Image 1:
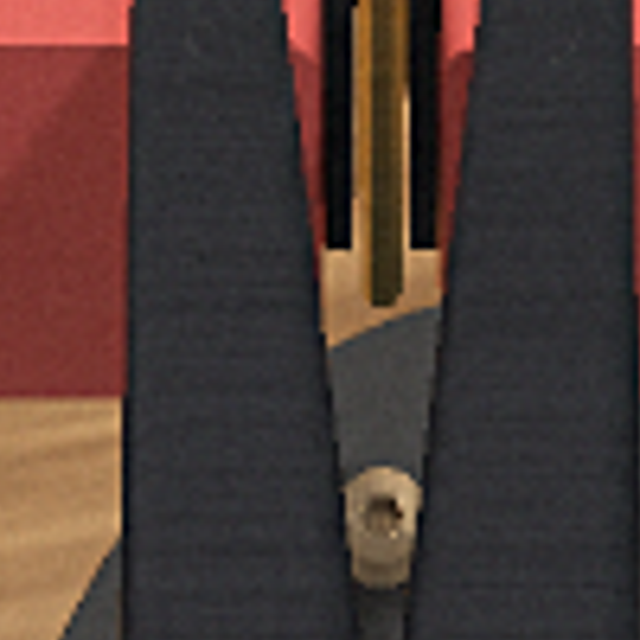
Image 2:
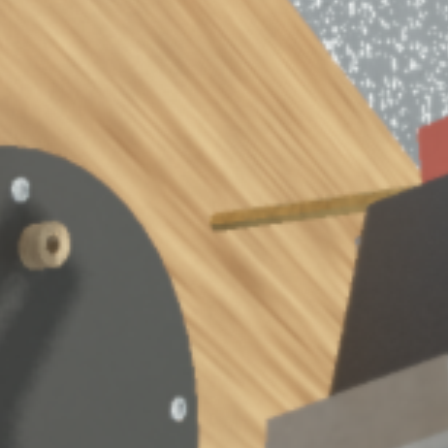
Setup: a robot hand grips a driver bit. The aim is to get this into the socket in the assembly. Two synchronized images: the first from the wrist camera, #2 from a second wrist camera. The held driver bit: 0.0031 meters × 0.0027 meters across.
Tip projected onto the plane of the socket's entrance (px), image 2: (54, 244)
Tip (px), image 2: (214, 222)
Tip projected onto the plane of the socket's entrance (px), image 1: (382, 514)
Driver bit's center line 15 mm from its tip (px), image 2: (292, 211)
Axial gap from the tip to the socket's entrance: 34.5 mm

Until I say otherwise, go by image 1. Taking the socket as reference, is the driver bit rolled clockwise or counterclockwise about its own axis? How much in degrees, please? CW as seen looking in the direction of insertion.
Can't tell exactly from this view: probably between 17° clockwise and 23° counterclockwise. A closer look or another angle would help.
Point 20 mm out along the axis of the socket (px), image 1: (382, 391)

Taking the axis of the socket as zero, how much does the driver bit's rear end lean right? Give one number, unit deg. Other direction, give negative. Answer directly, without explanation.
0
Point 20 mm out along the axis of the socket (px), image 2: (143, 231)
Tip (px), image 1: (381, 292)
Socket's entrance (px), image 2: (54, 244)
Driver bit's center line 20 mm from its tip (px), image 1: (381, 137)
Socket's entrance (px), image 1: (382, 513)

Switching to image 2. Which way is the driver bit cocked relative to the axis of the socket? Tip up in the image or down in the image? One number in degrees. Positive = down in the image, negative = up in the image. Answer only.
0
